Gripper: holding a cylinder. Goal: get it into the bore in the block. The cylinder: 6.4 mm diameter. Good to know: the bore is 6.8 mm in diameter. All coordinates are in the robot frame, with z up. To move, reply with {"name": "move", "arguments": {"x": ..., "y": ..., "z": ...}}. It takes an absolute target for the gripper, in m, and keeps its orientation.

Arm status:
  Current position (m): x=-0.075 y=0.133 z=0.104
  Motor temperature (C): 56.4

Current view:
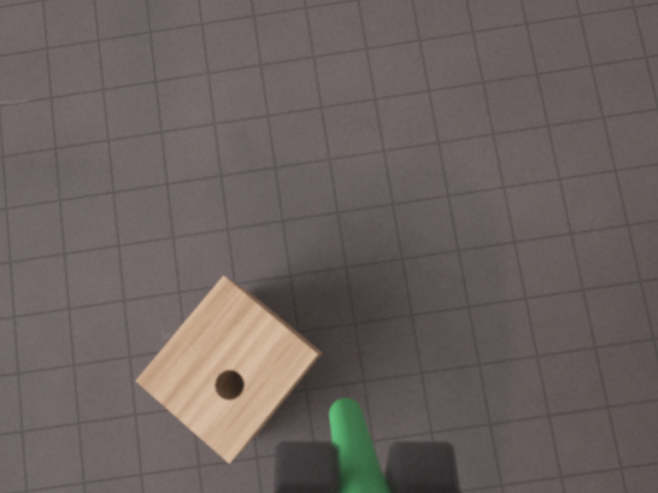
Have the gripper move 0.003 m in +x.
{"name": "move", "arguments": {"x": -0.072, "y": 0.133, "z": 0.104}}
